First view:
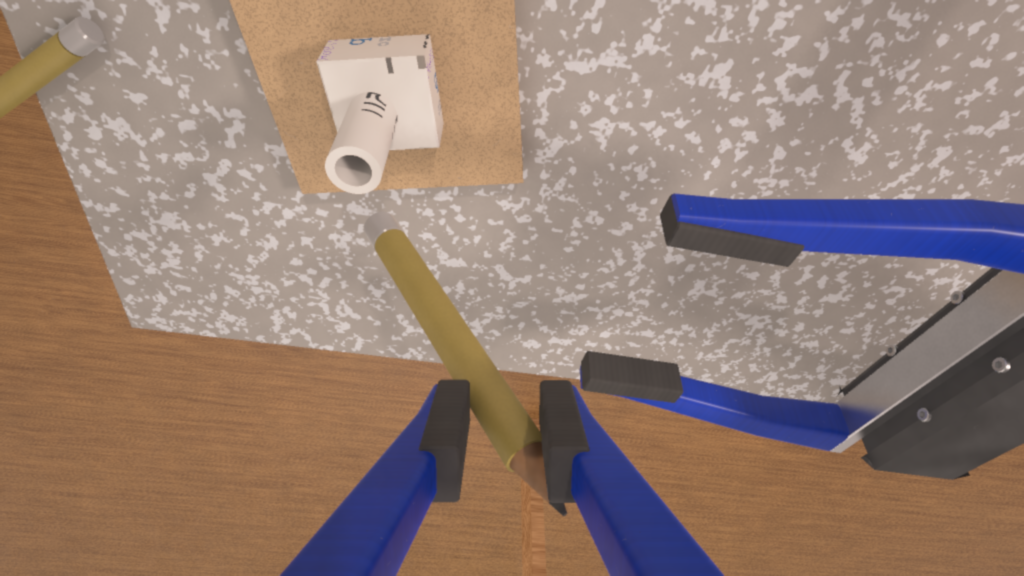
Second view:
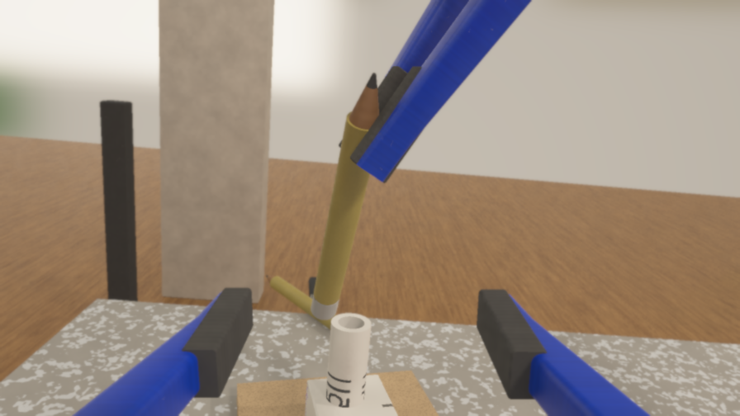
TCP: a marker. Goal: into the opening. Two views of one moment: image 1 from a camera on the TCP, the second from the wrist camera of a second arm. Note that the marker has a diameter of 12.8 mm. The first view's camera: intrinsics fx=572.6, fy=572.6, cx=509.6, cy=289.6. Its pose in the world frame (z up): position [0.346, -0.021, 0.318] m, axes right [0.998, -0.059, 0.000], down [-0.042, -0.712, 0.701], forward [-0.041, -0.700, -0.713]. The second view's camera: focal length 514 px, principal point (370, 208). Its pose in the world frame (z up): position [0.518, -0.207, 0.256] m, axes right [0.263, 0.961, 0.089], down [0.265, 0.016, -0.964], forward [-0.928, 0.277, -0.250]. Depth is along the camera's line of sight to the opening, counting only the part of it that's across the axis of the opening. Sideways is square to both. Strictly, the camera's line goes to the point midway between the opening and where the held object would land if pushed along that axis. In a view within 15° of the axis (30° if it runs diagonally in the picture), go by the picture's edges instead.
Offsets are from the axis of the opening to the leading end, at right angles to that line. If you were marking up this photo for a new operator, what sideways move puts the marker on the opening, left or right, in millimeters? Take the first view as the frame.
Left, 14.9 mm

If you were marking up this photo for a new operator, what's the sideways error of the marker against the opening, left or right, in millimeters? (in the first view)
Right, 14.9 mm

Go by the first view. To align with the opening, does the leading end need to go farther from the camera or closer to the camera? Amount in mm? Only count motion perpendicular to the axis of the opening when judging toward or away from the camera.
closer, 11.9 mm

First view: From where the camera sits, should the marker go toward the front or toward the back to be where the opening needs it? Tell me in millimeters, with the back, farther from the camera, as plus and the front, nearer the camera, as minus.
-11.9 mm

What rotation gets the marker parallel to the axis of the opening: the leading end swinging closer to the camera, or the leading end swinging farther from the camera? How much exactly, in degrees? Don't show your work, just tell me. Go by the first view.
closer, 13 deg

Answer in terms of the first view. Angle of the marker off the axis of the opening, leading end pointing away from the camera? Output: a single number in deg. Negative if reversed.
13

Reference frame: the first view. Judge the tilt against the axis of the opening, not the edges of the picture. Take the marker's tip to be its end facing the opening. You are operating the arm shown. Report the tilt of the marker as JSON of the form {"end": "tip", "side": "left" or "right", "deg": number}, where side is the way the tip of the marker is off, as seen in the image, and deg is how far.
{"end": "tip", "side": "left", "deg": 26}

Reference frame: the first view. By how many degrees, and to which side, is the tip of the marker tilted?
26° to the left
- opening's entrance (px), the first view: (353, 170)
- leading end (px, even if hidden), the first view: (378, 224)
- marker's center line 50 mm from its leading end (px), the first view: (429, 303)
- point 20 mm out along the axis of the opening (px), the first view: (342, 201)
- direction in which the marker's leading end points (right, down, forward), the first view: [-0.49, -0.61, 0.63]
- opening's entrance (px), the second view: (351, 322)
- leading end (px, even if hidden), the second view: (323, 310)
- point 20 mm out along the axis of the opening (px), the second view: (354, 287)
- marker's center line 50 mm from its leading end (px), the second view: (337, 243)
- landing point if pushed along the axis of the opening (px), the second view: (321, 331)
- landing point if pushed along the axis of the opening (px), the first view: (383, 206)
